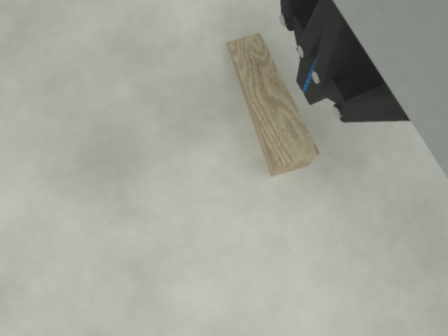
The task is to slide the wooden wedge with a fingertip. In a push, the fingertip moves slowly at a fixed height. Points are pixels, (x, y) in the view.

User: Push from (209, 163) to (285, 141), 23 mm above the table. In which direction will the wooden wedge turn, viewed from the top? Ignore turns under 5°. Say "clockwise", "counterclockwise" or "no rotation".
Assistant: counterclockwise
